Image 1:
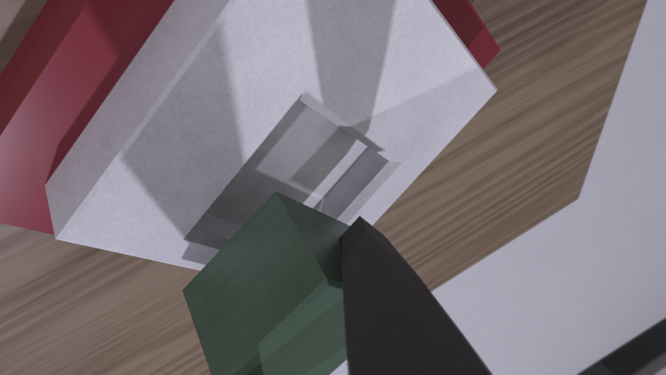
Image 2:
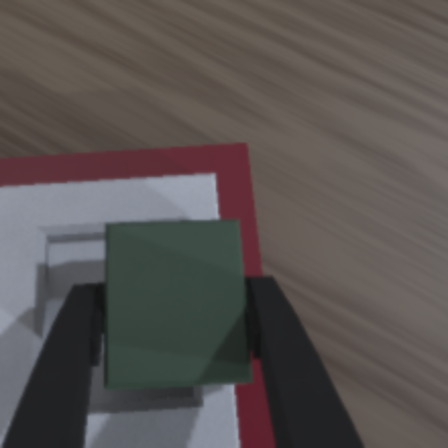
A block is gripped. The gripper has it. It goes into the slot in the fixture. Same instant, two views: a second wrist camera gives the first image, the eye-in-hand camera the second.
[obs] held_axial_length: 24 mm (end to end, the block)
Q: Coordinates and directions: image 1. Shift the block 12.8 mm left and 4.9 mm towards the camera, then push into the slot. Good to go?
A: No. That move goes the wrong way. Tilt the block's rear end 3 degrees right, pivoting on its leading end. Move the block 12.8 mm right and 4.9 mm towards the camera. Then push it straight in.
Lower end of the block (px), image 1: (274, 255)
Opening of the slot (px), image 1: (303, 197)
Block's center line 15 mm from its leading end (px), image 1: (301, 306)
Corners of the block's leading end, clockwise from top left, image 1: (274, 192), (352, 228), (275, 303), (186, 285)
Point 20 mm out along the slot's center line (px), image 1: (346, 257)
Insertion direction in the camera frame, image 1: [-0.48, -0.61, 0.62]
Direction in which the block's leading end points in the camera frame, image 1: [-0.45, -0.65, 0.61]
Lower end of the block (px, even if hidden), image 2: (170, 309)
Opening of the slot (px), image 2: (115, 311)
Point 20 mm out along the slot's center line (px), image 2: (109, 303)
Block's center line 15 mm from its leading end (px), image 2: (173, 302)
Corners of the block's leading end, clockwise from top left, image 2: (110, 243), (225, 239), (235, 380), (110, 385)
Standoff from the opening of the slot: 5.7 mm
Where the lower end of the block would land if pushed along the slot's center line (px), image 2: (170, 311)
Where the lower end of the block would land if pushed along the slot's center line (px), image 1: (264, 238)

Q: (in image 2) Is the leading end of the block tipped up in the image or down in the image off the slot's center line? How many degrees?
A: 0 degrees
